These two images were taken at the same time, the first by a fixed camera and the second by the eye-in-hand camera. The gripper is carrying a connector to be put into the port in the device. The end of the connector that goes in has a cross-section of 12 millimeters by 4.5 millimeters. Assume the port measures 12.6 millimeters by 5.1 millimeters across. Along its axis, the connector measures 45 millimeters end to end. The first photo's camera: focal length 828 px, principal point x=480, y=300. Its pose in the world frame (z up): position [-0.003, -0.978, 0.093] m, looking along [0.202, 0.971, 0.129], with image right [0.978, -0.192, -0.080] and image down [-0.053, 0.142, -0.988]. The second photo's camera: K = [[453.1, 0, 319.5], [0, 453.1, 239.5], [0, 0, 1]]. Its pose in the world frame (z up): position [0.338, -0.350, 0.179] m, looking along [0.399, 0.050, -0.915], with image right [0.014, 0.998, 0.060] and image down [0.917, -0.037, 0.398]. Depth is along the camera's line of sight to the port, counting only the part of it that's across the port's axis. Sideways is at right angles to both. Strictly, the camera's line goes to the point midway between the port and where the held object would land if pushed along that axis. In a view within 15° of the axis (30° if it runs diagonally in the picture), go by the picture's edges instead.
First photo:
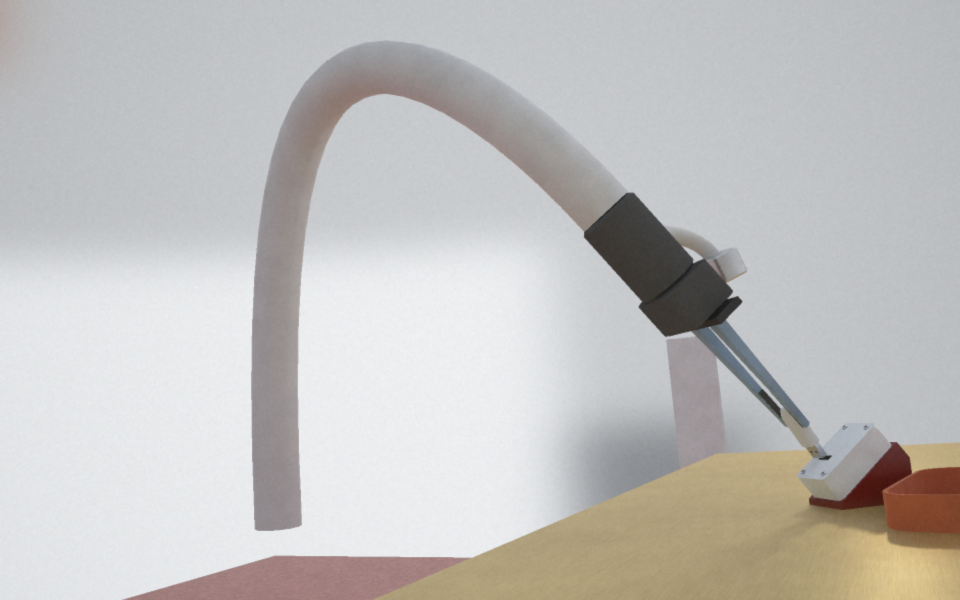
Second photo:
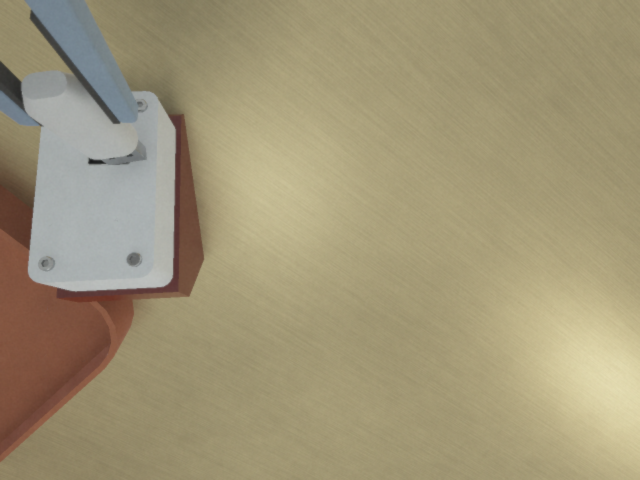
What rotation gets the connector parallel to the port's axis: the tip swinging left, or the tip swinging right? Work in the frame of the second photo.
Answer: left
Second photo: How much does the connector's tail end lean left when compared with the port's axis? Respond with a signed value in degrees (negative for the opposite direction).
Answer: 3
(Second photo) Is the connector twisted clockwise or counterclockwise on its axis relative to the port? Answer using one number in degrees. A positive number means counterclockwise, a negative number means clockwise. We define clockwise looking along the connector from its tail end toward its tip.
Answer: 6
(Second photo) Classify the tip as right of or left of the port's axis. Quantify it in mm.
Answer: 4 mm right
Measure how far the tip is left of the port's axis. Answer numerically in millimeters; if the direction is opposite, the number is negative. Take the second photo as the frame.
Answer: -4
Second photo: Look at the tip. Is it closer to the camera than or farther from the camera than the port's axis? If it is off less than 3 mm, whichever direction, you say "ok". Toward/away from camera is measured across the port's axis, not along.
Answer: closer
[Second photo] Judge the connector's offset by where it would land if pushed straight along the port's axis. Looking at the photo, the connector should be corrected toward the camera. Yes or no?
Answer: No
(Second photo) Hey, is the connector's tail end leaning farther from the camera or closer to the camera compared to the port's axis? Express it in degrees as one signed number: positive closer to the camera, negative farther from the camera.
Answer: 3
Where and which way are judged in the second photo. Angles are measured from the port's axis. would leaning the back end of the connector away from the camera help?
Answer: yes
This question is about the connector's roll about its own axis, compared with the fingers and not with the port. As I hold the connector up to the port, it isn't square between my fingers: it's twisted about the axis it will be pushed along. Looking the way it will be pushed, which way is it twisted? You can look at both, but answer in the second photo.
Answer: Counterclockwise
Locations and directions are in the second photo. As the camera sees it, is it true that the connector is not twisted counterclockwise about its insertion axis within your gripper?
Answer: No
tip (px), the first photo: x=820, y=456
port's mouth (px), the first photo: x=825, y=457
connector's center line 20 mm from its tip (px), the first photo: x=804, y=434
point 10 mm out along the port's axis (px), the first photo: x=816, y=447
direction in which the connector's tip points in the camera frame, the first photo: [0.58, 0.81, 0.01]
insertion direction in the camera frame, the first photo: [0.65, 0.76, 0.02]
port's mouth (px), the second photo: x=109, y=156
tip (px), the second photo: x=127, y=155
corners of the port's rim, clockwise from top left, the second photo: x=89, y=149, x=129, y=148, x=129, y=163, x=88, y=164
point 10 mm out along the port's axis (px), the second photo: x=94, y=142
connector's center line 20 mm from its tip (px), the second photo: x=98, y=130
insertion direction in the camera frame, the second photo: [-0.03, 0.23, 0.97]
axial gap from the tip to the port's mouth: 1 mm
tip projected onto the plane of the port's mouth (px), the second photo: x=128, y=156
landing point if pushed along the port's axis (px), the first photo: x=820, y=457
